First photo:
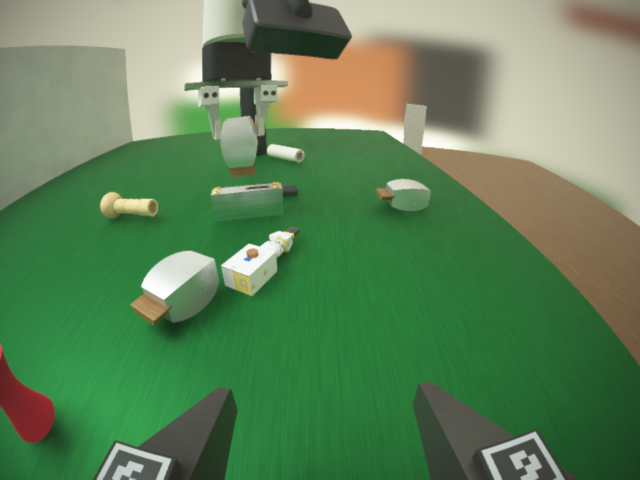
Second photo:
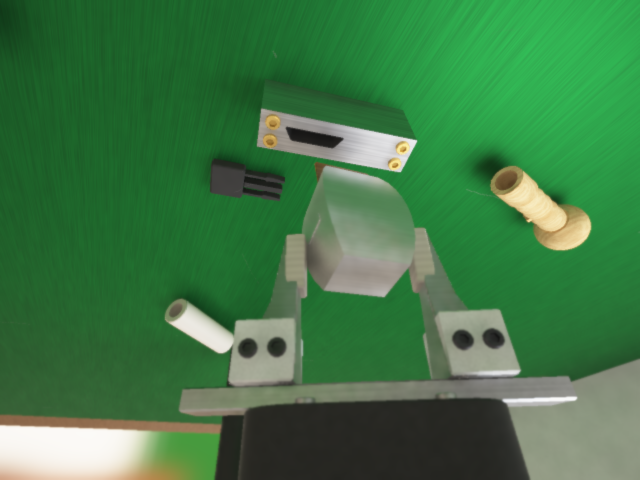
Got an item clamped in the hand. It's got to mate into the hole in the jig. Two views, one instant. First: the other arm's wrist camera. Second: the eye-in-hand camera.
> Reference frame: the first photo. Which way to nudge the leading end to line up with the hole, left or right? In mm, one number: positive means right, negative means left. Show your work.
Leading end at (243, 175), hole at (257, 187)
Gap along the axis ≈ 12.0 mm
Pushed straight in, it lands at (244, 186)
Its miss has a component of 13.0 px left
Scale that way ≈ 0.96 px/mm
Offset = 13.0 / 0.96 = 13.5 mm
So: 13.5
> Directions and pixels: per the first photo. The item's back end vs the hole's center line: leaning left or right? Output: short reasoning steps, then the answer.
Leading end at (243, 175)
50 mm back along its center line: (238, 127)
If it were straight, that would be at (240, 127)
The difference has a component of 2.0 px left
At about 1.02 px/mm, that's 2.0 / 1.02 = 2.0 mm
Its back end leans asin(2.0 / 50) = 2° that way, so its leading end points right
So: Left
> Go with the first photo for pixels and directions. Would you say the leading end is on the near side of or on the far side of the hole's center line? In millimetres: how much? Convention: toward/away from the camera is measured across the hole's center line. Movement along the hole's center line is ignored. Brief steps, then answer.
The first photo: leading end at (243, 175), hole at (257, 187)
The second photo: leading end at (340, 173), hole at (313, 138)
Let g be the gap along the axis, d the offset away from the first photo's camera, and s the offset to the right in the first photo
s ≈ -13.5 mm
In the first photo it looks 13.8 mm out along the axis: 0.95 g + 0.32 d + 0.01 s = 13.8
In the second photo it looks 15.9 mm out along the axis: 0.52 g + 0.82 d - 0.24 s = 15.9
Solving: g = 12.0 mm, d = 7.8 mm
So: Far side, 7.8 mm
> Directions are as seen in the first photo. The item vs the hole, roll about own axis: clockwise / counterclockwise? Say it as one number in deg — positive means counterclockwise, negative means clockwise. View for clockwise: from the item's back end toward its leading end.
-5
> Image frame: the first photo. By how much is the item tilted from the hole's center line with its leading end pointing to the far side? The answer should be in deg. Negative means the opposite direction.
3
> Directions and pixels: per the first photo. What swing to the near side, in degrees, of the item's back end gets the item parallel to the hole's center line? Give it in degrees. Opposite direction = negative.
-3
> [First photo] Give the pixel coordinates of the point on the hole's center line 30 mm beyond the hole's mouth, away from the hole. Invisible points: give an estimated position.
(255, 159)
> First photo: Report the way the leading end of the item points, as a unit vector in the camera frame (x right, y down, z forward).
[0.01, 0.84, 0.54]
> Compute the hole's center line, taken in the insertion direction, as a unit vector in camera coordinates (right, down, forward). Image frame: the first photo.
[-0.02, 0.87, 0.50]
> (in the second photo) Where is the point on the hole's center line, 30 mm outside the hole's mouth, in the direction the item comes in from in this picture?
(317, 180)
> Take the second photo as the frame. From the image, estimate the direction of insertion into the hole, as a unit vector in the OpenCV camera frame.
[-0.05, -0.75, 0.66]
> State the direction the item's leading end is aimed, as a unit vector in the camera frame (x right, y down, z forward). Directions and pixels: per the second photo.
[-0.10, -0.73, 0.68]
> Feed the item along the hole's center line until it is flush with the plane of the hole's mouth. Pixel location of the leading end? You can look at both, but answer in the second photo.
(337, 157)
